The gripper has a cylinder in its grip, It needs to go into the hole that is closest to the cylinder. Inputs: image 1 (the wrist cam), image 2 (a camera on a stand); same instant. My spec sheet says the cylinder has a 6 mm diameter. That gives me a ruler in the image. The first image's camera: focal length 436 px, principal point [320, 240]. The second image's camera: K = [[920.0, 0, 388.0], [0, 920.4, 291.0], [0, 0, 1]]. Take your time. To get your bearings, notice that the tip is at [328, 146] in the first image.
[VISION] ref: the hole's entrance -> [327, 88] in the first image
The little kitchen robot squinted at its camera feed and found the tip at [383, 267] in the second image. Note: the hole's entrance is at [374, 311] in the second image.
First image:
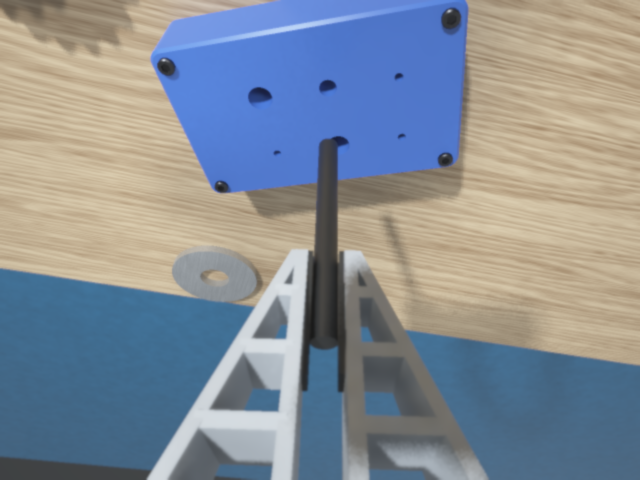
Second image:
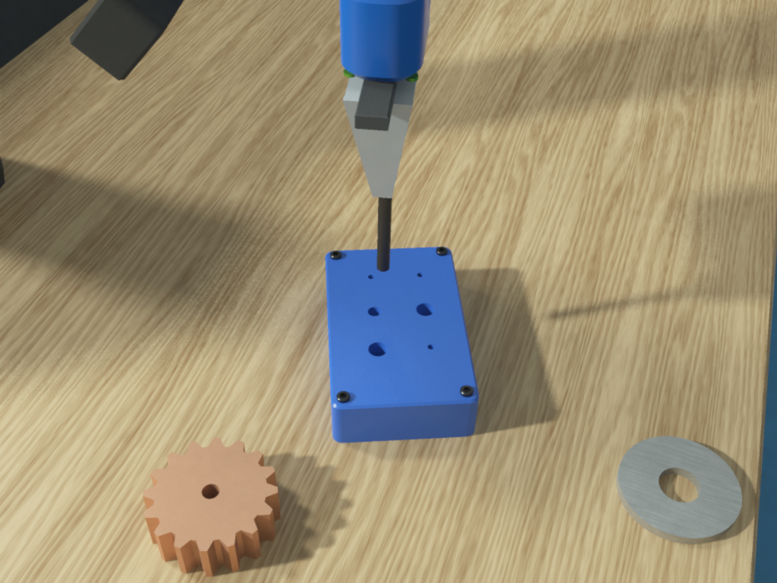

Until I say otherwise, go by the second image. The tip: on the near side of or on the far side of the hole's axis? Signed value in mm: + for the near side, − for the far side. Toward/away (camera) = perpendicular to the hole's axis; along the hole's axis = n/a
-0.2

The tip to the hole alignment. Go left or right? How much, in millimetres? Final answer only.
3.9 mm left

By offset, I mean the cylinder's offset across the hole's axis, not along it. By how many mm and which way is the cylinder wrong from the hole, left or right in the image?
3.9 mm right
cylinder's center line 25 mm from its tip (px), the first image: [327, 201]
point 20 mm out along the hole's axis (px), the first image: [326, 120]
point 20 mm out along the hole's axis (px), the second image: [374, 281]
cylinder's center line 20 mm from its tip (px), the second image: [384, 233]
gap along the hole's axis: 28.6 mm
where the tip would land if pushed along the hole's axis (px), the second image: [382, 311]
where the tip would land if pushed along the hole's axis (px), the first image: [329, 98]
